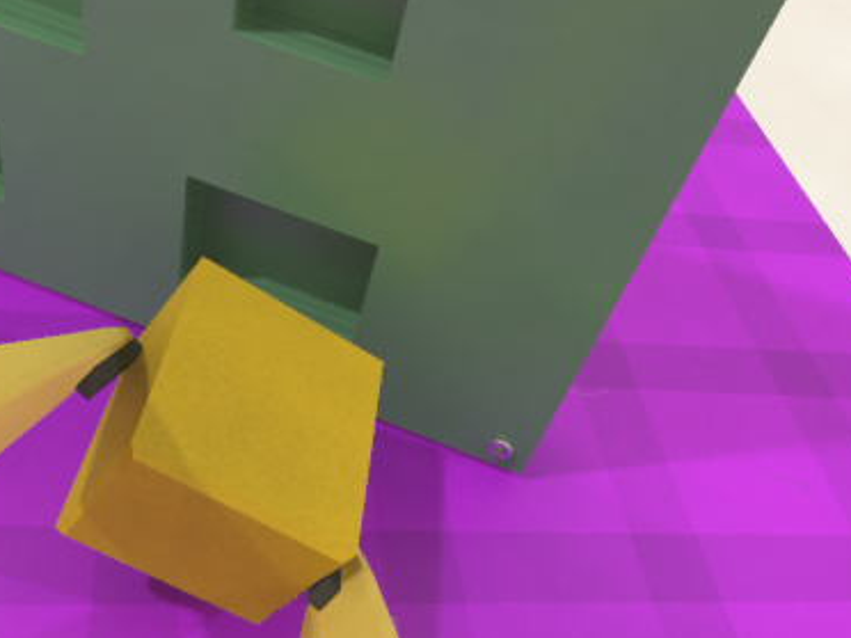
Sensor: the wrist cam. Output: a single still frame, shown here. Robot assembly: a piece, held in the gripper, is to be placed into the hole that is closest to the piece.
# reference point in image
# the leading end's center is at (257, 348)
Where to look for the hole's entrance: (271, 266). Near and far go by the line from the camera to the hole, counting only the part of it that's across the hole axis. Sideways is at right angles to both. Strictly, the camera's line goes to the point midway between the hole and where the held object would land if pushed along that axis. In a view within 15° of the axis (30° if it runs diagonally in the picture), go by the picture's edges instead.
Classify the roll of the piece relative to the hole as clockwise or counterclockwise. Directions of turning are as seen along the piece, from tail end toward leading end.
clockwise
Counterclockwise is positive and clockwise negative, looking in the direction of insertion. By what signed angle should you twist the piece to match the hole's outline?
+23°
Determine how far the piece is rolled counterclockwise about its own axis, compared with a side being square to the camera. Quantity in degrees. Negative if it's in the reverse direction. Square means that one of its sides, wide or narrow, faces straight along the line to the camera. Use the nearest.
-20
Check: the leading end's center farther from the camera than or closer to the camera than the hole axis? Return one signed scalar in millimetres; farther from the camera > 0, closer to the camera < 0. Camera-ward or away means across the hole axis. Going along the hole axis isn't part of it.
3.6
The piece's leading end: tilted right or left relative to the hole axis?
left
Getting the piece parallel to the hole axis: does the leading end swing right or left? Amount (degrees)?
right, 10°
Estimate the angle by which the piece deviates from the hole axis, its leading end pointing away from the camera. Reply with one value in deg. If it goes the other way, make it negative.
5
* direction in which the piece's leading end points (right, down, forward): [0.14, -0.65, 0.75]
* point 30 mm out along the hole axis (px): (189, 398)
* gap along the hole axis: 13.2 mm
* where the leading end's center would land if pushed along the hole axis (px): (288, 294)
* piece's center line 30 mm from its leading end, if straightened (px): (168, 501)
